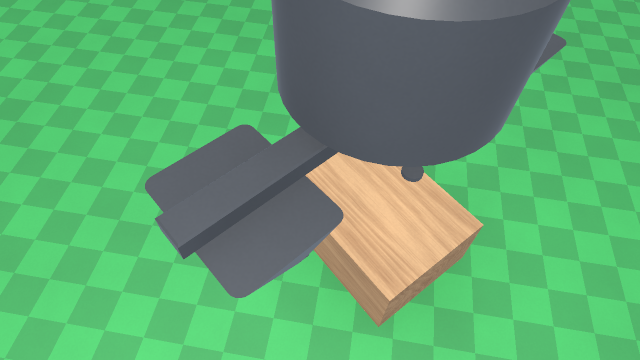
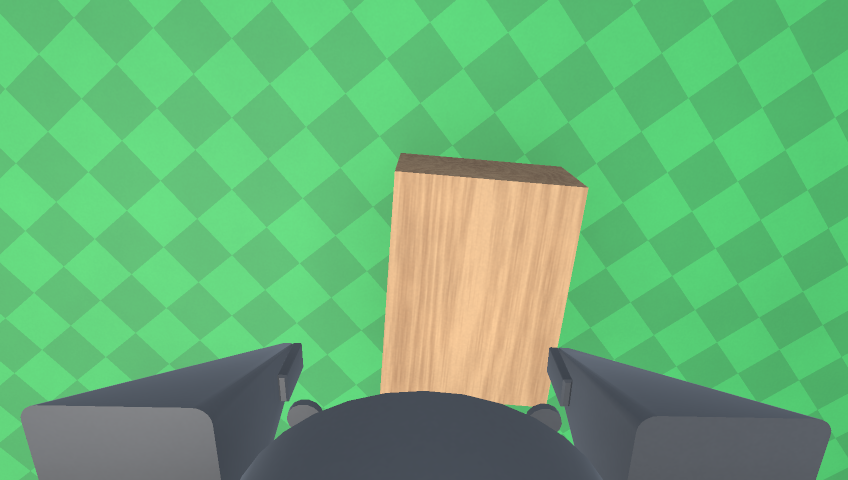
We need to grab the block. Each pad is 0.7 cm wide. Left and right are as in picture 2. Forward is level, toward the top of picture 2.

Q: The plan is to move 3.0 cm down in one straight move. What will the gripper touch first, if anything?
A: The block

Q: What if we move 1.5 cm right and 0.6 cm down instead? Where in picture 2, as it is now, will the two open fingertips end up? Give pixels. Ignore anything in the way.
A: [364, 340] and [598, 344]

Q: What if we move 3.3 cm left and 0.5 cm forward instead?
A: [169, 338] and [415, 342]

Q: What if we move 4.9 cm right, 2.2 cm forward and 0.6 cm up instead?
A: [503, 284] and [777, 289]
